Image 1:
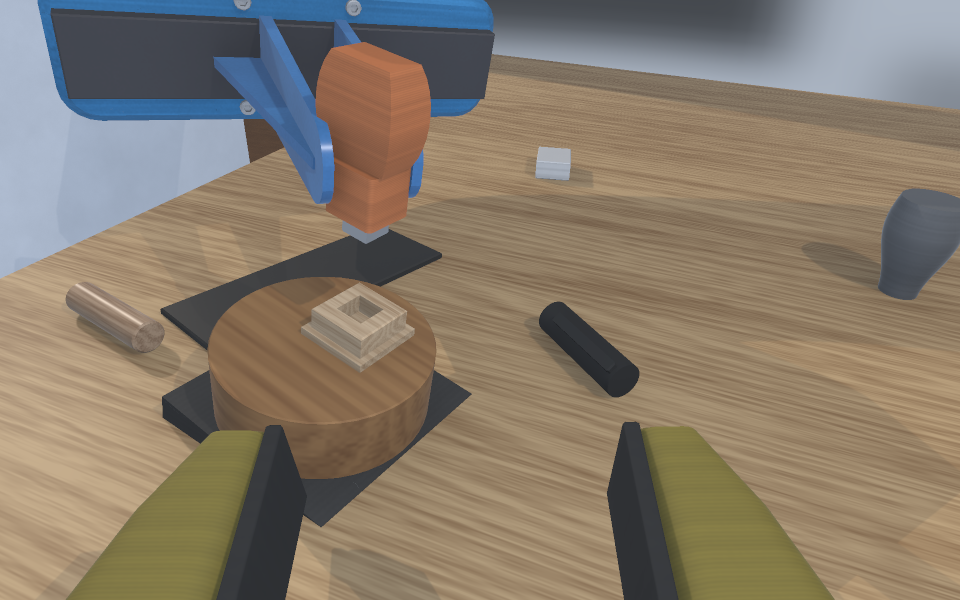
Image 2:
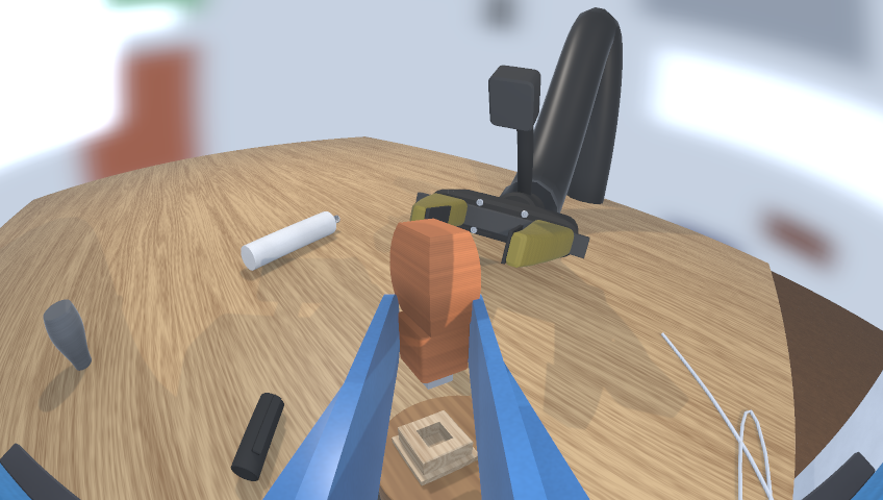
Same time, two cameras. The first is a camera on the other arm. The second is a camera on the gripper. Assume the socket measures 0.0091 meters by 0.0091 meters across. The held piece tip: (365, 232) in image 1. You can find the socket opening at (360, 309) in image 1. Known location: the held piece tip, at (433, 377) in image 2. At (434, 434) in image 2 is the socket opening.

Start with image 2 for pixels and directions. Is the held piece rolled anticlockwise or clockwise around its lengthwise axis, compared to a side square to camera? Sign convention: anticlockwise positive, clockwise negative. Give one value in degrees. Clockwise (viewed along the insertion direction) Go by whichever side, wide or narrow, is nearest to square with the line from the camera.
29
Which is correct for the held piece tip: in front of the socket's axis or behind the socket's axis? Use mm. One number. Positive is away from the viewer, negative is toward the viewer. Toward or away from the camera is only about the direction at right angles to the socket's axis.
0
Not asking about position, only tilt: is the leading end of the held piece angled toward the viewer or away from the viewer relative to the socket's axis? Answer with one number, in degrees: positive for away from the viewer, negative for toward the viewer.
0
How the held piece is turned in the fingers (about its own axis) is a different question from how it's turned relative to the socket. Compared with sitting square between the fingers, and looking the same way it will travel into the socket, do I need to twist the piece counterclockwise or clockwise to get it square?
clockwise
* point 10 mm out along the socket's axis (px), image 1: (362, 280)
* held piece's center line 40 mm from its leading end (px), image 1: (375, 79)
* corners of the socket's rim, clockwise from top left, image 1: (336, 308), (359, 295), (383, 309), (360, 323)
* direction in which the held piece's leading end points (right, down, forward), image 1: [-0.16, 0.80, 0.58]
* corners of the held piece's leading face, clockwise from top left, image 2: (415, 374), (438, 367), (452, 380), (428, 389)
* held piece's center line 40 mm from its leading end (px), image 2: (432, 246)
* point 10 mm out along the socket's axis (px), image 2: (434, 414)
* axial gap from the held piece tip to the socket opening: 25 mm
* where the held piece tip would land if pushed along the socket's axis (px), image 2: (434, 434)
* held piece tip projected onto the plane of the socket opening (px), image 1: (360, 308)
